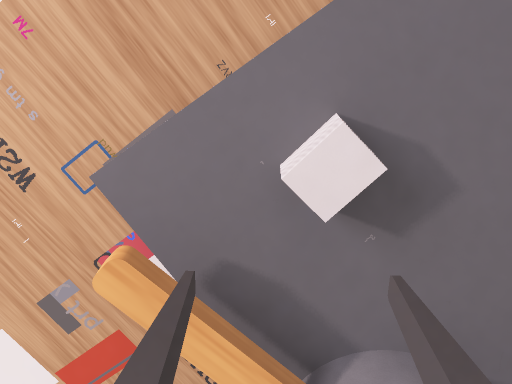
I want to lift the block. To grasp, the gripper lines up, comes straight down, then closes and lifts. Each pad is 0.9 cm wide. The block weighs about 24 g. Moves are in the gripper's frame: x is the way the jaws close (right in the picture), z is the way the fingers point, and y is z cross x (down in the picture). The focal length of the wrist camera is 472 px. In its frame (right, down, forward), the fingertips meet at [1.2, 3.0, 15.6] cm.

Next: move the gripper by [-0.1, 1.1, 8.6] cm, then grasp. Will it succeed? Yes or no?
No

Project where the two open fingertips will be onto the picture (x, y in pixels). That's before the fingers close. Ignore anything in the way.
[218, 215] and [343, 218]

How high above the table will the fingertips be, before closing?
0.5 cm

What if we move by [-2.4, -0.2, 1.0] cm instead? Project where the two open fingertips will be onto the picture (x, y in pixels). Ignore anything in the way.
[131, 260] and [314, 264]

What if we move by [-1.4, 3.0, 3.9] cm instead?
[178, 296] and [327, 300]

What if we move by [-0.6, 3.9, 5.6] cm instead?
[202, 293] and [338, 296]

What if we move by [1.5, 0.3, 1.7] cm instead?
[242, 265] and [417, 269]
